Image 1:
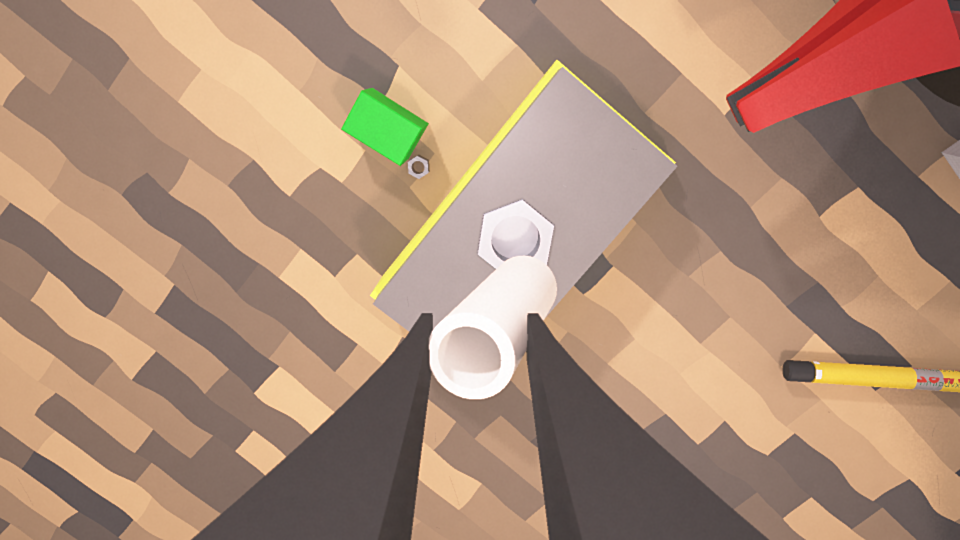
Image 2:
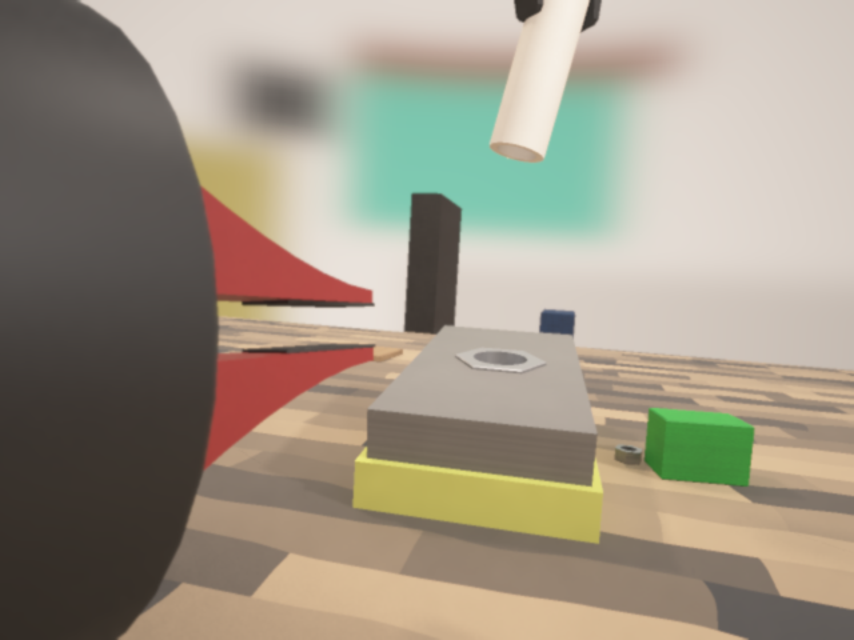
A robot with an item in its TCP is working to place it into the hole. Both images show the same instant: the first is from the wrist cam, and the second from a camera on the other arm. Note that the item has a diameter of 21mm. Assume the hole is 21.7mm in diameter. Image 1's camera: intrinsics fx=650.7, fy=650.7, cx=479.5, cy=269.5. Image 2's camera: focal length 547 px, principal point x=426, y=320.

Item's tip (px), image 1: x=524, y=287
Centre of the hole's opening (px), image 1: x=515, y=240
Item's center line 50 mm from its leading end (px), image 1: x=484, y=338
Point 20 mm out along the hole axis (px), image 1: x=518, y=249
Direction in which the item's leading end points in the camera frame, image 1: [0.26, -0.23, 0.94]
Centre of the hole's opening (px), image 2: x=500, y=357
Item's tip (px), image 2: x=516, y=152
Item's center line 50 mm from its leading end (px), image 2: x=553, y=20
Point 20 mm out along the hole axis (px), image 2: x=503, y=308
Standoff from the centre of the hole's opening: 79.5 mm
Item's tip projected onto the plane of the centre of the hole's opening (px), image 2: x=503, y=357
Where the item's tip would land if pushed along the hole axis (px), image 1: x=512, y=240

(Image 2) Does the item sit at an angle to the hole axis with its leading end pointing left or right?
Left

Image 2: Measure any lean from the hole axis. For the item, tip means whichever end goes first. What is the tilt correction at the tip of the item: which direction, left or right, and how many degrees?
Right, 12°

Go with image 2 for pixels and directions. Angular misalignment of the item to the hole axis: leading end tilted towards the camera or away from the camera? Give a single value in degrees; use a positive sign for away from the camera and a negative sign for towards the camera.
-9

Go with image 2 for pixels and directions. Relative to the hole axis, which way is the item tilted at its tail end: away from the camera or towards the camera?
Away

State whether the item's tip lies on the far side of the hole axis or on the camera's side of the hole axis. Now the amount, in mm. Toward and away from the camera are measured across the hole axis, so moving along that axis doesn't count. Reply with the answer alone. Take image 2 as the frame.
Far side, 0.9 mm

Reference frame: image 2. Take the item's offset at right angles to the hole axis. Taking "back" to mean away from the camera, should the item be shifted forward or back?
forward
